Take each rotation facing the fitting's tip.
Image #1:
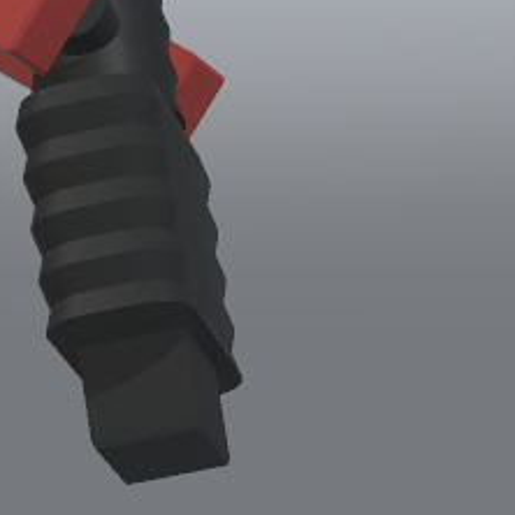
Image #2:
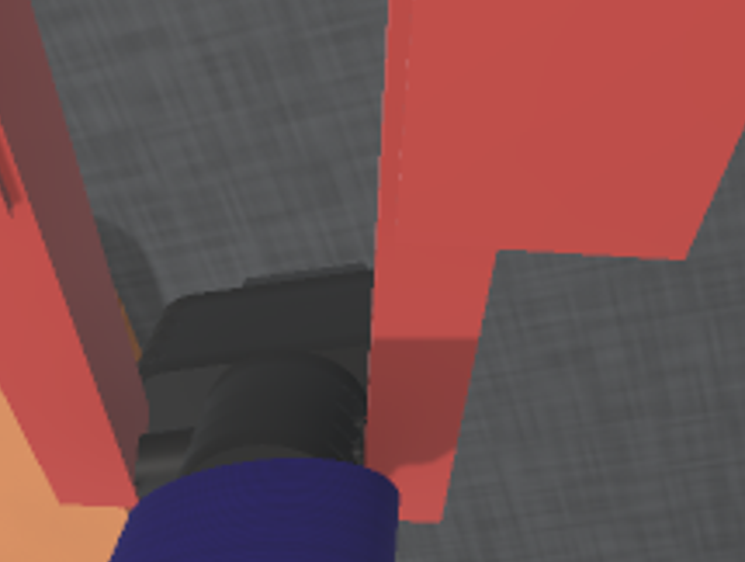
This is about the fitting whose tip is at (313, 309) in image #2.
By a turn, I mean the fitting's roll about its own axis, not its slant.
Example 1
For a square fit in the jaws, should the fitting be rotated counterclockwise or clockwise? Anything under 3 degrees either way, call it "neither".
counterclockwise
